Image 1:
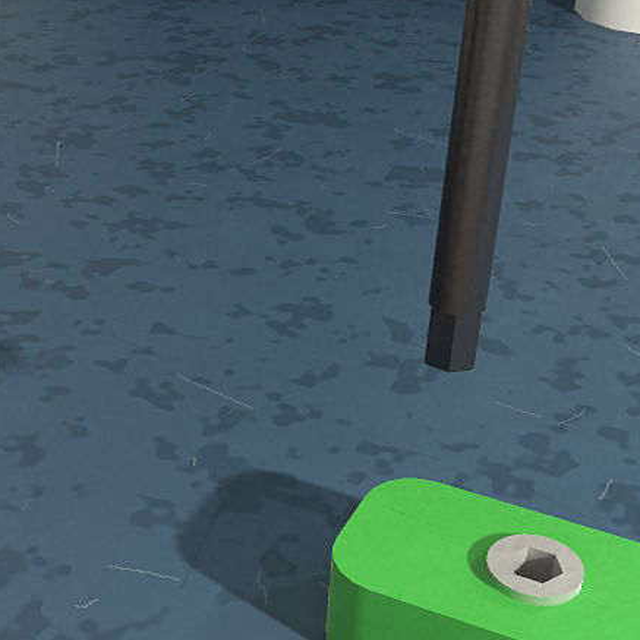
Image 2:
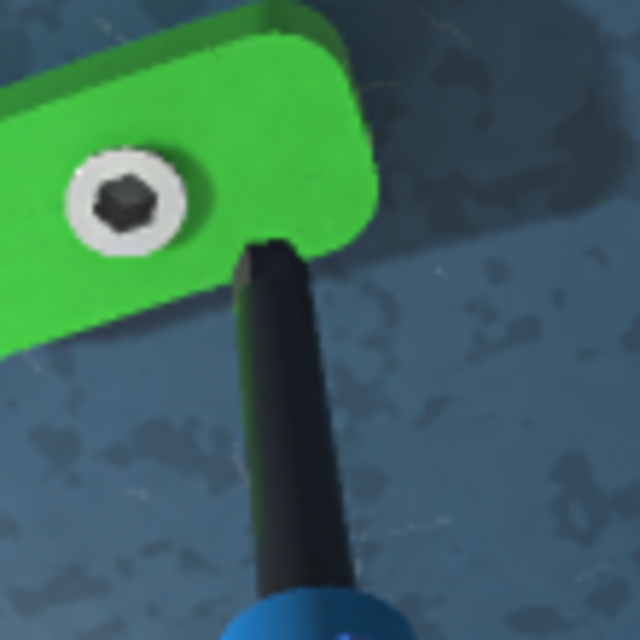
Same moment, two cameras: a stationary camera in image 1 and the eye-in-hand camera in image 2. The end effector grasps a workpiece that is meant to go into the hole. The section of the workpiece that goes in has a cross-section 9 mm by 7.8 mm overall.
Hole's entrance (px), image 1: (535, 564)
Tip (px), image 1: (449, 362)
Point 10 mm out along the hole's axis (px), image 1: (544, 517)
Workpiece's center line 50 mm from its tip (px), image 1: (493, 43)
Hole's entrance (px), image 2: (125, 204)
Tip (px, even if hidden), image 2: (269, 266)
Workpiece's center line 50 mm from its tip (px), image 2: (299, 522)
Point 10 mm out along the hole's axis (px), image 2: (119, 231)
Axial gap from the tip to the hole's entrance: 32 mm
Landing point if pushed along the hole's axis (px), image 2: (271, 172)
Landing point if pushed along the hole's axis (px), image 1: (427, 522)
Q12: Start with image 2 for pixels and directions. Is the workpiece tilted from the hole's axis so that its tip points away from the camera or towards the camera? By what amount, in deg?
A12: Towards, 5.2°
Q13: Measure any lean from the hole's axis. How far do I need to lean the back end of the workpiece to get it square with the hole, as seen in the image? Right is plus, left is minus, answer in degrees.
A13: -4.1°
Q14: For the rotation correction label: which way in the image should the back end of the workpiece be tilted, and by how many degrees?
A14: Left, 4.1°
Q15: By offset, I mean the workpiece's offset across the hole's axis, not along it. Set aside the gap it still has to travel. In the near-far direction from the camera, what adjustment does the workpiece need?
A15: Move it farther from the camera.
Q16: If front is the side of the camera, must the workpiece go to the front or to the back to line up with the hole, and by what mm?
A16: To the back, 7 mm.
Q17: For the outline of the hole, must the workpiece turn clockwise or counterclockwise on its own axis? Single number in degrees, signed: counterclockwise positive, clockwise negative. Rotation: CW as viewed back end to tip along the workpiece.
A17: 13.5
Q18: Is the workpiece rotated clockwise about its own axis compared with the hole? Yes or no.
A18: Yes
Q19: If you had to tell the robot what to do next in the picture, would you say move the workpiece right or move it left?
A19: I'd say move it left.
